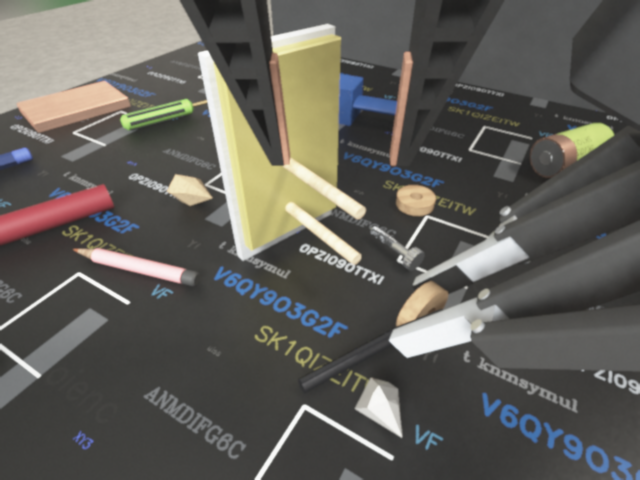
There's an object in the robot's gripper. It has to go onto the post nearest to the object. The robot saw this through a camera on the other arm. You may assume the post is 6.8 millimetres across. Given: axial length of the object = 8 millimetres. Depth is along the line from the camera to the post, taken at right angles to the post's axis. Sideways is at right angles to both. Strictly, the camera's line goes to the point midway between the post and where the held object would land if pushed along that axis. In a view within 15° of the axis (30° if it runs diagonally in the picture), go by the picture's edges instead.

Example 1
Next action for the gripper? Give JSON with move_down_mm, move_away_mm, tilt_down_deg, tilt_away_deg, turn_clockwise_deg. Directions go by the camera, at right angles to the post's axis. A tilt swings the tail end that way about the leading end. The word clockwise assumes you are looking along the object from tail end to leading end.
{"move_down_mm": 0.2, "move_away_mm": 0.6, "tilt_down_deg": 0, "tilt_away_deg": 0, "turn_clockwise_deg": 0}
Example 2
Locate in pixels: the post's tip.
(356, 259)
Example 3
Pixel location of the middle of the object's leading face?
(416, 305)
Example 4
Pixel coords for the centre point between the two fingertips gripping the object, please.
(412, 314)
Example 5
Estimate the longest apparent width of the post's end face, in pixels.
13 px
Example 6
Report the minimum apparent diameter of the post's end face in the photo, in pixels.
6 px
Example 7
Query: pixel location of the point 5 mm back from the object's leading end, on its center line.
(424, 311)
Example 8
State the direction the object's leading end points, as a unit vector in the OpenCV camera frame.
[-0.66, -0.51, 0.55]
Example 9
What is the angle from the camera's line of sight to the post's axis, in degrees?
61°
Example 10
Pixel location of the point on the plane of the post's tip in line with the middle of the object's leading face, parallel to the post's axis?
(356, 258)
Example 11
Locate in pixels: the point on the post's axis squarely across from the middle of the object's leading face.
(416, 306)
